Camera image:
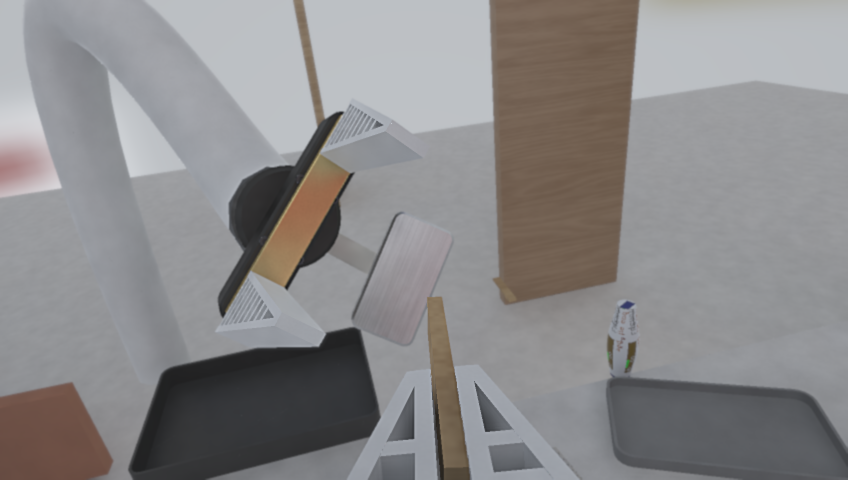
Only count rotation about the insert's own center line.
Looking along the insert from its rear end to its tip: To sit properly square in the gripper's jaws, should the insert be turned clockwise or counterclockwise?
Counterclockwise
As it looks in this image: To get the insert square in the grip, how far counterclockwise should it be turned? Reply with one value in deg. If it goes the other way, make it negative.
5
